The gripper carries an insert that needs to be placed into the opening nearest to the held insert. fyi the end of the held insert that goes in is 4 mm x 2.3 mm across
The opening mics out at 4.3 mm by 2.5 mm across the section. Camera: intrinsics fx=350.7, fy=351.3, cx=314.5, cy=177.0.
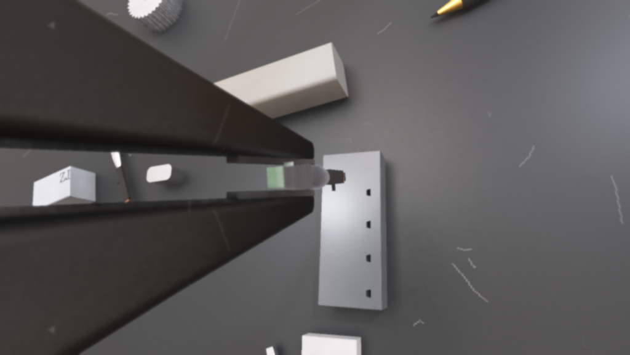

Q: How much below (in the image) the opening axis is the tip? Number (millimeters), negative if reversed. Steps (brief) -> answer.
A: Tip at x=343, y=176, opening at x=368, y=192
Gap along the axis ≈ 40.2 mm
Pushed straight in, it lands at x=363, y=195
Its miss has a component of 2.1 px down in the image
Scale that way ≈ 1.74 px/mm
Offset = 2.1 / 1.74 = 1.2 mm
Answer: 1.2
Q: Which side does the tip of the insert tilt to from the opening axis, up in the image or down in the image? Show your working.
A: Tip at x=343, y=176
50 mm back along its center line: x=318, y=177
If it were straight, that would be at x=300, y=139
The difference has a component of 38.1 px down in the image
At about 2.9 px/mm, that's 38.1 / 2.9 = 13.1 mm
Its back end leans asin(13.1 / 50) = 15° that way, so its tip points up in the image
Answer: Up
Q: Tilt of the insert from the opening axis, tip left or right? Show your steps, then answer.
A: Tip at x=343, y=176
50 mm back along its center line: x=318, y=177
If it were straight, that would be at x=300, y=139
The difference has a component of 16.2 px right
At about 2.85 px/mm, that's 16.2 / 2.85 = 5.7 mm
Its back end leans asin(5.7 / 50) = 7° that way, so its tip points left
Answer: Left
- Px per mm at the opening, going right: 1.8
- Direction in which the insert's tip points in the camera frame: [0.24, 0.00, 0.97]
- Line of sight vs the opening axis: 18 degrees
